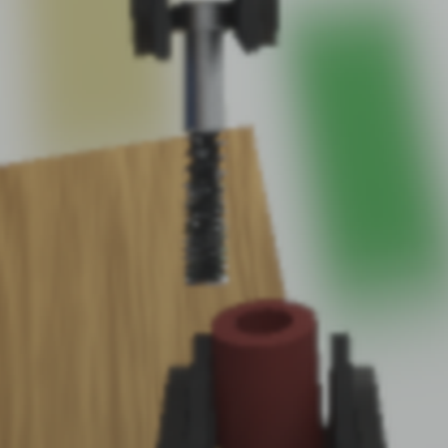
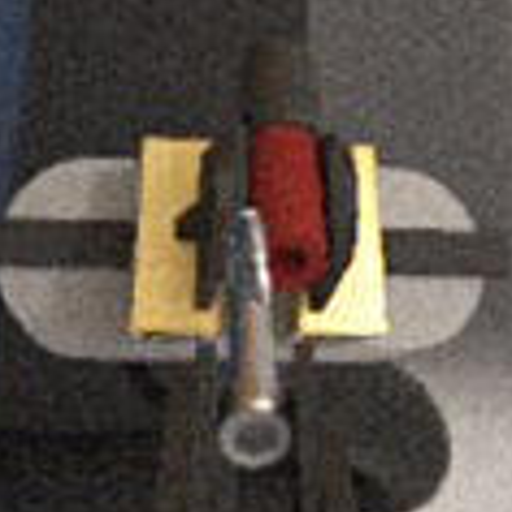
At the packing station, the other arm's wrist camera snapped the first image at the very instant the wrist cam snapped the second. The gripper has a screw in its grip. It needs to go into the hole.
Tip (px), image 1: [205, 282]
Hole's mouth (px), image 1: [263, 321]
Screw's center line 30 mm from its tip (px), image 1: [203, 45]
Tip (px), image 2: [243, 226]
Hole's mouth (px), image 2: [285, 262]
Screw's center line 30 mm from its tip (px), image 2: [252, 393]
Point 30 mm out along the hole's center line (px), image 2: [291, 464]
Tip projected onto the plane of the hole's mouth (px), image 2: [243, 218]
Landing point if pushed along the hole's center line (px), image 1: [206, 294]
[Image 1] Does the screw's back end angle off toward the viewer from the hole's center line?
No
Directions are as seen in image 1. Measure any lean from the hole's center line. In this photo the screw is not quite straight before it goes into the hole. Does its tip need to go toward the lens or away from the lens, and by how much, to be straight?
Away from the lens, 11.6°
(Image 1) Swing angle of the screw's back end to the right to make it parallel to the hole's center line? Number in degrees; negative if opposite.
-2.4
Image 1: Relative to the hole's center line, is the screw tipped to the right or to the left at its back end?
Right
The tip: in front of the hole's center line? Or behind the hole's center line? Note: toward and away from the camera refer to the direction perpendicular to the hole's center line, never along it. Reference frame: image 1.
Behind
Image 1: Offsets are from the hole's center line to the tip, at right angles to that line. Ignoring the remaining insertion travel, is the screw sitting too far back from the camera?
Yes.
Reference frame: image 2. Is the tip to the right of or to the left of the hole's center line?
Left
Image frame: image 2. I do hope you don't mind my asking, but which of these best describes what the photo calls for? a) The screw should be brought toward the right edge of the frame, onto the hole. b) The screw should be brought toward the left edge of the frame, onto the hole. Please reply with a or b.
a
